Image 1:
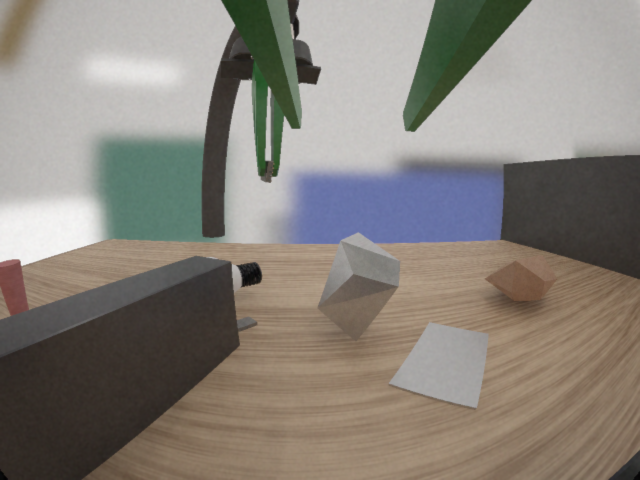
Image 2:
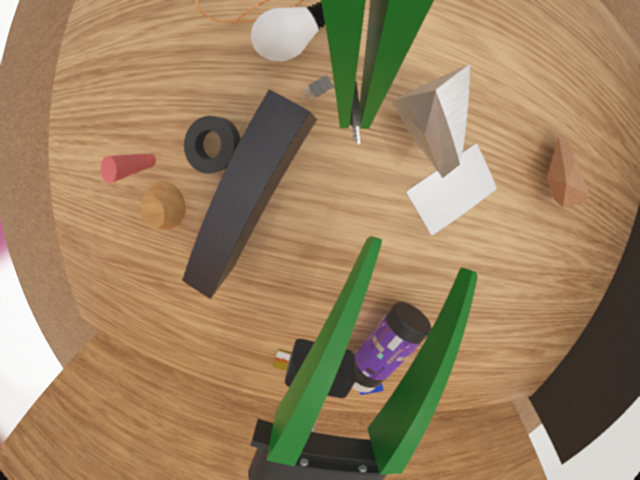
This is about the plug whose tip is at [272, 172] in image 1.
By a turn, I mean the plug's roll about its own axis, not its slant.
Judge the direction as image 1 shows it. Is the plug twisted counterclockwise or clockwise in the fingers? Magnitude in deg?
6° clockwise
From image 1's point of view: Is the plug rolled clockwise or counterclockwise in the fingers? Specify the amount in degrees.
6° clockwise
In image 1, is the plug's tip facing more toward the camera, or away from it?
Toward
